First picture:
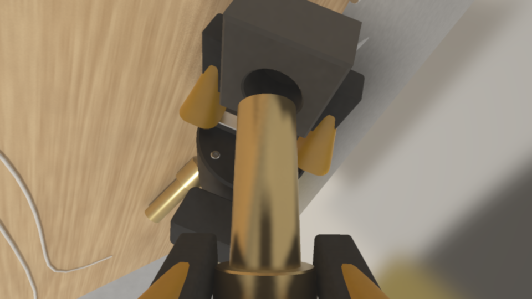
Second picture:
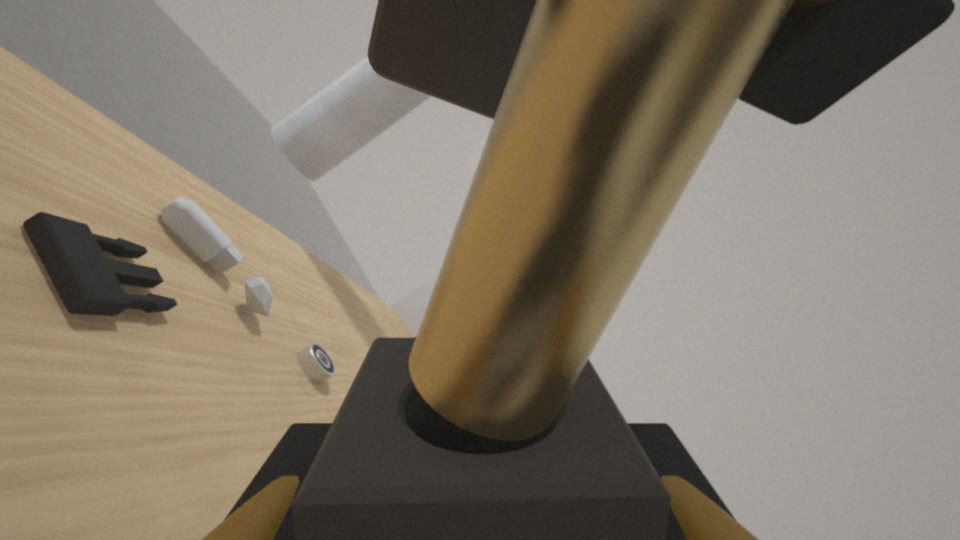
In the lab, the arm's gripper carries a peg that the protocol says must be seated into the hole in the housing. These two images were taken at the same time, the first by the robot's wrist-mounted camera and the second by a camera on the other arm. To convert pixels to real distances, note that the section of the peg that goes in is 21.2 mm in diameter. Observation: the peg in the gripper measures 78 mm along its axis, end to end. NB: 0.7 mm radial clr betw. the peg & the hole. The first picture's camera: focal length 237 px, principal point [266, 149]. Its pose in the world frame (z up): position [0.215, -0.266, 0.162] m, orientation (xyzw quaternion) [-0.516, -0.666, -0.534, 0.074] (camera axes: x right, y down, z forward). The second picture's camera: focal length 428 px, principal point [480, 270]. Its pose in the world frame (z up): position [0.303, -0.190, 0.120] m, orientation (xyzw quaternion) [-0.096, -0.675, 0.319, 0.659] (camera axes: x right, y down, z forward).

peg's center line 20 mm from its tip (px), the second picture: [542, 250]
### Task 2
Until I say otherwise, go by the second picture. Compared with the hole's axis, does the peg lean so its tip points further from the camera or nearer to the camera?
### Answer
further
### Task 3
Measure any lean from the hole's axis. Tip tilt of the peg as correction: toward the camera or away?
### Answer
As correction, the tip should be tilted 10° toward the camera.
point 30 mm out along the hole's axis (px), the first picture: [241, 163]
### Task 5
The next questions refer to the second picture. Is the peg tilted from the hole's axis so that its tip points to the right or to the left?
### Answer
left
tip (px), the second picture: [484, 377]
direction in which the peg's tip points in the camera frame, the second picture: [-0.34, 0.85, 0.40]
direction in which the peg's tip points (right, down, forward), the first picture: [0.01, -0.95, 0.32]
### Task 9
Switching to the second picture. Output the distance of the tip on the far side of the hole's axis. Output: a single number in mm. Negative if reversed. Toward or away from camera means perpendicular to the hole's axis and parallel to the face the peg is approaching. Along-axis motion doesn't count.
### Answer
-2
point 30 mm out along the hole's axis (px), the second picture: [482, 189]
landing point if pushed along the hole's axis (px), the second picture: [484, 407]
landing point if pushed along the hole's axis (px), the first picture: [270, 100]
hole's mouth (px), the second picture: [482, 398]
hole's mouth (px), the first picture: [271, 96]
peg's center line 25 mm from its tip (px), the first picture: [266, 176]
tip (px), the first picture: [266, 109]
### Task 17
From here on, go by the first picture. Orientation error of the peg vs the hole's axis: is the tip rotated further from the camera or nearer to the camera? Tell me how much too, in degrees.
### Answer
9 degrees nearer
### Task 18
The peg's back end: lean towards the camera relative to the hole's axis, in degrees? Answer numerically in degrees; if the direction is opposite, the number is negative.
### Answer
-9
